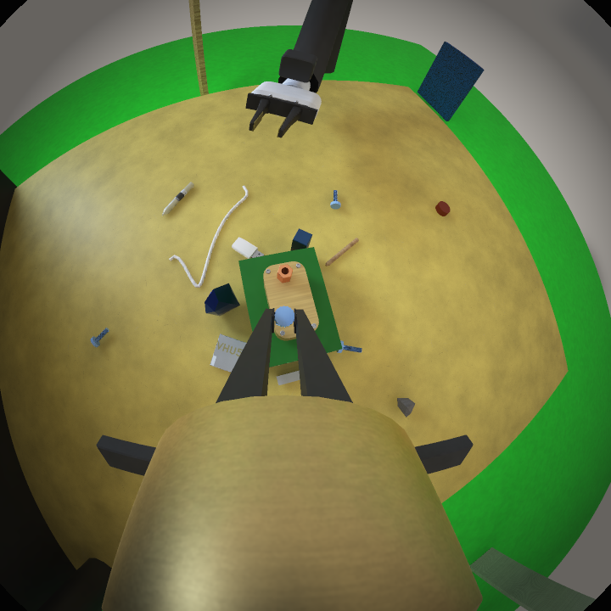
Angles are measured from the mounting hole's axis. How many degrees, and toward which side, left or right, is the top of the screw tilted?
6 degrees, right
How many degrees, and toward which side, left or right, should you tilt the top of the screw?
6 degrees, left
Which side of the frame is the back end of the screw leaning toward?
Right
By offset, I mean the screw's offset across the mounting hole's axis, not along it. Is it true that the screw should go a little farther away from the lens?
Yes
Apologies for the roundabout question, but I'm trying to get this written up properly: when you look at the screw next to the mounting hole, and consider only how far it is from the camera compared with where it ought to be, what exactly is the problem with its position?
It's too close to the camera
